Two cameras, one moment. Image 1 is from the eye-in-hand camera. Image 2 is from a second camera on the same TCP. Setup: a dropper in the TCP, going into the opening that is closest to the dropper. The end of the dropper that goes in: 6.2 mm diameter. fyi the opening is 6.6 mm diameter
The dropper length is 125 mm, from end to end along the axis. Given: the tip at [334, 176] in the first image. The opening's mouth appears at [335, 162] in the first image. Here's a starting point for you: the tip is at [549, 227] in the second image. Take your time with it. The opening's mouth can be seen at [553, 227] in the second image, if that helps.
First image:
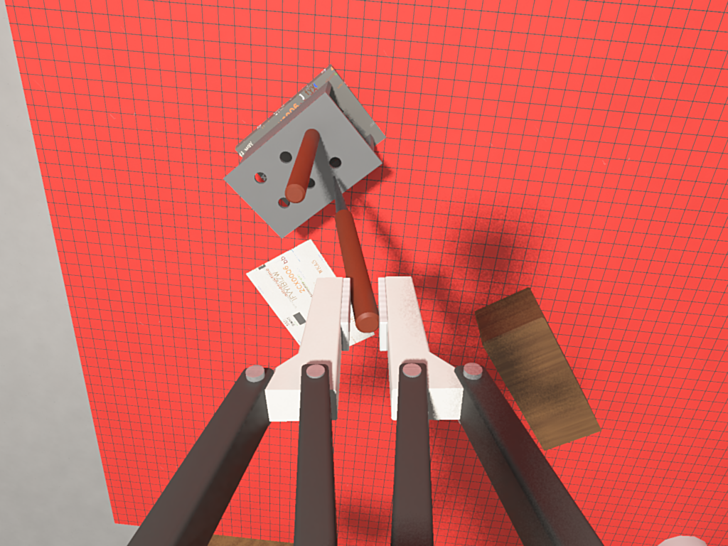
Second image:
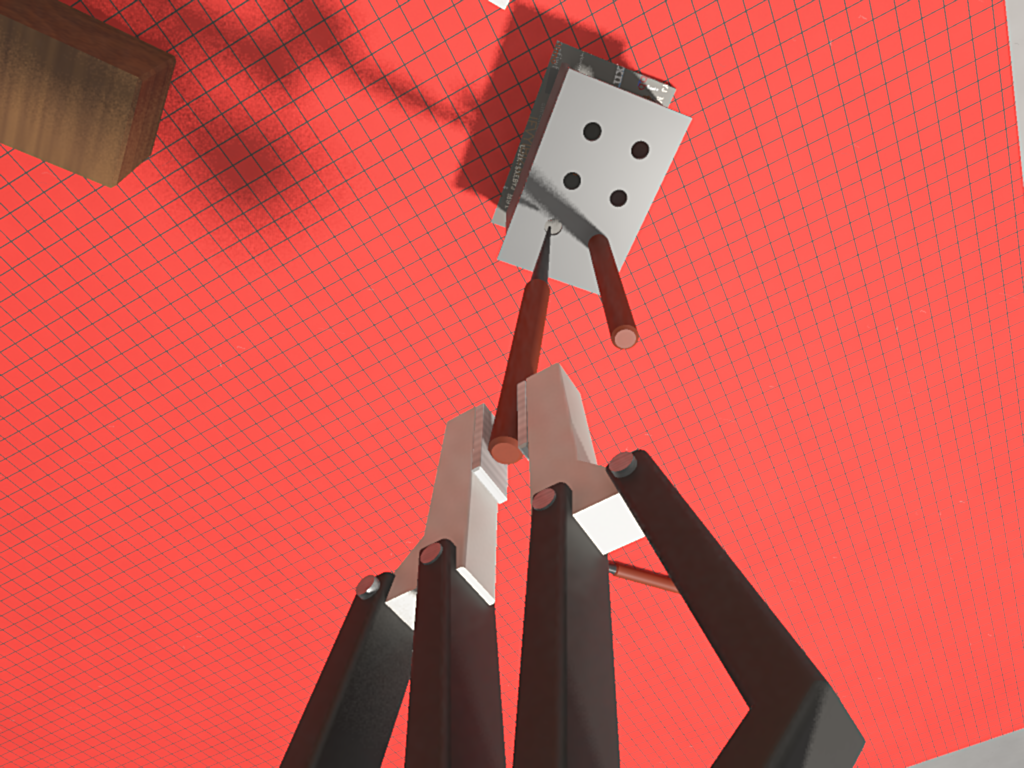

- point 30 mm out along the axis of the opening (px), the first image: [332, 184]
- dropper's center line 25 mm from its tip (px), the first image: [338, 196]
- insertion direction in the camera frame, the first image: [0.00, -0.52, 0.86]
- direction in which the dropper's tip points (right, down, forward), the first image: [-0.13, -0.52, 0.84]
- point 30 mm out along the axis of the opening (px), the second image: [557, 256]
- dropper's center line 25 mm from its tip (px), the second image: [543, 257]
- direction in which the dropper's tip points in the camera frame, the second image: [0.12, -0.57, 0.81]
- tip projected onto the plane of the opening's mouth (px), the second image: [548, 218]
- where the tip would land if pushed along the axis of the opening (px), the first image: [335, 169]
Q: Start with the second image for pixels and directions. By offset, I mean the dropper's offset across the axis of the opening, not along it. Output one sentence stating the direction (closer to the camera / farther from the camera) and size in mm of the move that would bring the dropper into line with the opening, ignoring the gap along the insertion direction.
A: Move it 3.6 mm farther from the camera.
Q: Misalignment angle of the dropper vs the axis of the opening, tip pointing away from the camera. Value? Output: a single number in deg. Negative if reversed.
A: -3
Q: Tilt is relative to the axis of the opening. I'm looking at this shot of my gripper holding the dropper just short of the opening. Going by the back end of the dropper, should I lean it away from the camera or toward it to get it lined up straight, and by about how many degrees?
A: Toward the camera, 3°
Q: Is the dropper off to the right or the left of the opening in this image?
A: The left
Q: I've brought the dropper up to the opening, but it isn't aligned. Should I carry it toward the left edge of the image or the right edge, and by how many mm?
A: The right edge, 1.3 mm
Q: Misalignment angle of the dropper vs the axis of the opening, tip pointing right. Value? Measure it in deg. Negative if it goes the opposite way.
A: 7
